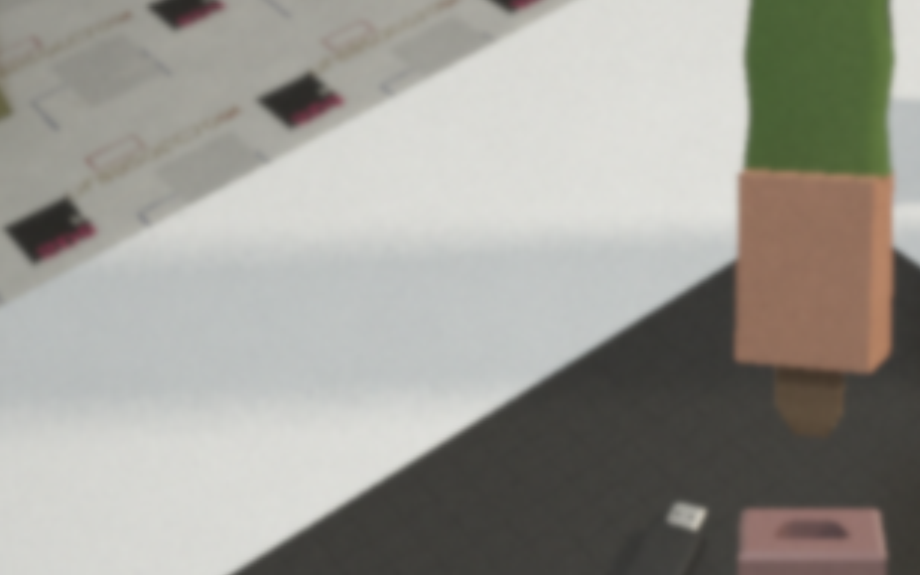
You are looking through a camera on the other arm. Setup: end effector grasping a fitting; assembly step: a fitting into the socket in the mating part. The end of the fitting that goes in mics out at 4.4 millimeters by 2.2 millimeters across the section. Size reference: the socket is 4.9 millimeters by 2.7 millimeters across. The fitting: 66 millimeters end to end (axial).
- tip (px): (812, 433)
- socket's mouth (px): (811, 529)
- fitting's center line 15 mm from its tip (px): (816, 201)
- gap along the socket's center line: 6.2 mm
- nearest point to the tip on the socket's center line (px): (812, 439)
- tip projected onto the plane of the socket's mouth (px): (811, 522)

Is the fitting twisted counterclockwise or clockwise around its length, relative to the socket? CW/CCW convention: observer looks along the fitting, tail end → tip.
clockwise

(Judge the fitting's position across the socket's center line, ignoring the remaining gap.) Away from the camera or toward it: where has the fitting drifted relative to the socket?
Away from it

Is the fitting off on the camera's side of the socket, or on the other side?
the other side

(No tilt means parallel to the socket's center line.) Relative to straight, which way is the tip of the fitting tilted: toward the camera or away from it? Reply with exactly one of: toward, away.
toward

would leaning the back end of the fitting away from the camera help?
no
